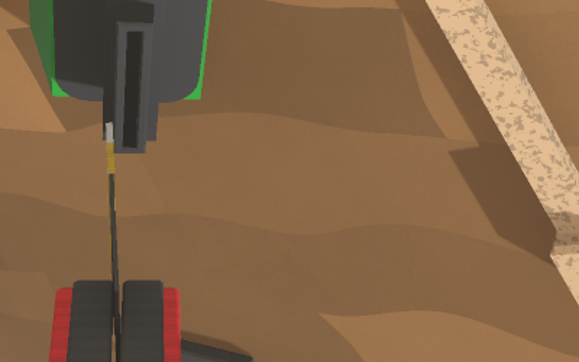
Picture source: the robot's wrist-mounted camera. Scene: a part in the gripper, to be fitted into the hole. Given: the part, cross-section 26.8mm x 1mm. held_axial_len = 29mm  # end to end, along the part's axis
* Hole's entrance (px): (131, 93)
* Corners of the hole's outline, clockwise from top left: (126, 32), (142, 32), (135, 148), (122, 148)
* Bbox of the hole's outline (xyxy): [122, 32, 142, 148]
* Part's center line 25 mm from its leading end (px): (116, 315)
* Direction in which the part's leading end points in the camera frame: [-0.15, -0.64, 0.75]
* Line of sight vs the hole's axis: 47°
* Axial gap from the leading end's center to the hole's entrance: 9.6 mm
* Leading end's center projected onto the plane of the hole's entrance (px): (112, 132)
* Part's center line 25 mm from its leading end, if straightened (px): (102, 316)
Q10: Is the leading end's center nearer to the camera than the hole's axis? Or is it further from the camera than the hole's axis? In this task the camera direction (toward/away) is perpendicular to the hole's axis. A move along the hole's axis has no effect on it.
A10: Further
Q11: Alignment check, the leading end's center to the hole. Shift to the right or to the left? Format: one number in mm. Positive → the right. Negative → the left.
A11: +2.9
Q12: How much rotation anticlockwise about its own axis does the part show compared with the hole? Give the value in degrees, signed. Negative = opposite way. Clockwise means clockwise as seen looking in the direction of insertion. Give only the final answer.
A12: +2
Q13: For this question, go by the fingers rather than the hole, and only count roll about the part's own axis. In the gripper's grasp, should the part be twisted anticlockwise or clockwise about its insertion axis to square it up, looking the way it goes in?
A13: Clockwise
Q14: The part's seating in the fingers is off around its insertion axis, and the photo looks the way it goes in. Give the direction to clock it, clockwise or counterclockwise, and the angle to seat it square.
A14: clockwise, 2°
